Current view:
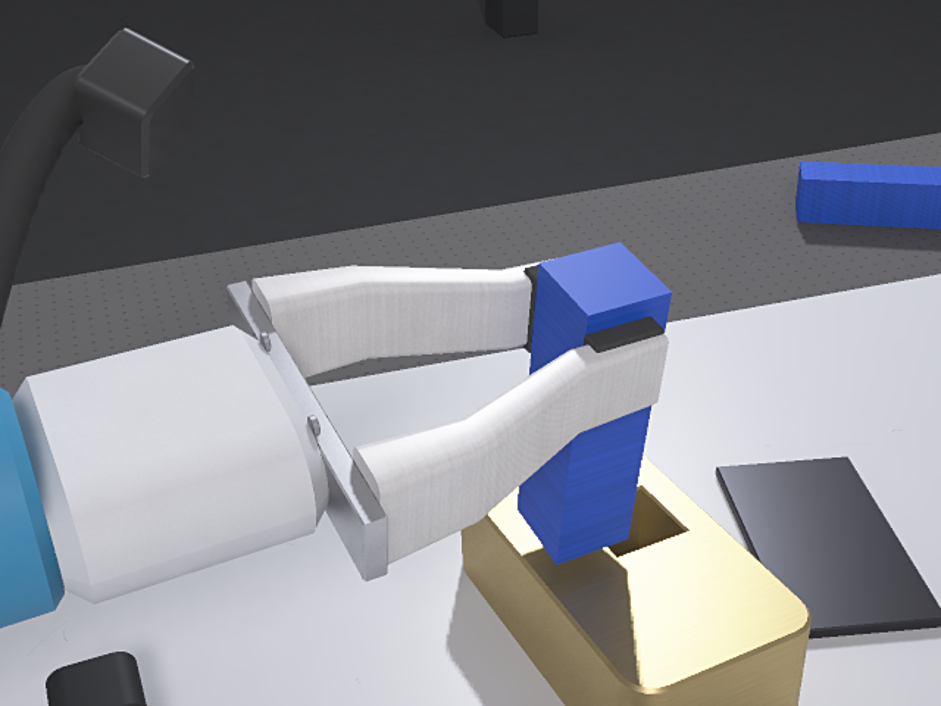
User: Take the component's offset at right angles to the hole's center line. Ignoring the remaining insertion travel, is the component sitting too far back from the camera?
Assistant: No.
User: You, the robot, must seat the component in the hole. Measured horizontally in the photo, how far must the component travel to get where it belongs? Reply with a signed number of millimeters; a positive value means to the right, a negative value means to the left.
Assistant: +18.4 mm
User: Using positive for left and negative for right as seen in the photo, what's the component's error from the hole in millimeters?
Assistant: +18.4 mm
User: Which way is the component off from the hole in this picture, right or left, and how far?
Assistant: Left, 18.4 mm
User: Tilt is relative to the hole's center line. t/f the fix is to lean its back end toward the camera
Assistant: false
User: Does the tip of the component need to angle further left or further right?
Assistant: Further right
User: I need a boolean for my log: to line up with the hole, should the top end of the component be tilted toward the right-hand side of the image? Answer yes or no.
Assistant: no
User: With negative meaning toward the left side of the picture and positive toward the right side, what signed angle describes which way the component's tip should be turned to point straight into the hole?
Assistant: +5°
